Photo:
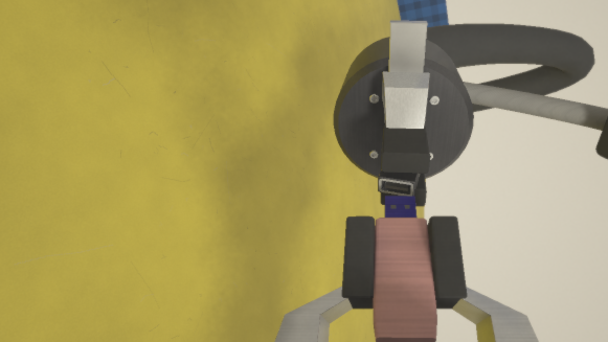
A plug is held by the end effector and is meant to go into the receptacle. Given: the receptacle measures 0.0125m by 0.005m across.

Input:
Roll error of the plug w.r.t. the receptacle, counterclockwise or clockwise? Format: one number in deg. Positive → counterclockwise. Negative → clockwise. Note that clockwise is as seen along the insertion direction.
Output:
0

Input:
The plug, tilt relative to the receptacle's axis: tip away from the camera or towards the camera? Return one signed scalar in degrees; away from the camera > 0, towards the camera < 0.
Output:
-9

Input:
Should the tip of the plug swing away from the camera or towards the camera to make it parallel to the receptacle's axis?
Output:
away

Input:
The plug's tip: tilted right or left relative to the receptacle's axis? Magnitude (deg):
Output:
left, 16 deg

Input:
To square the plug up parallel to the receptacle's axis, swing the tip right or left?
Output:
right
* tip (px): x=399, y=199
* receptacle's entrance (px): x=395, y=187
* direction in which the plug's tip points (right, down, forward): [0.01, -0.68, 0.73]
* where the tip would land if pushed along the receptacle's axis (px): x=403, y=188
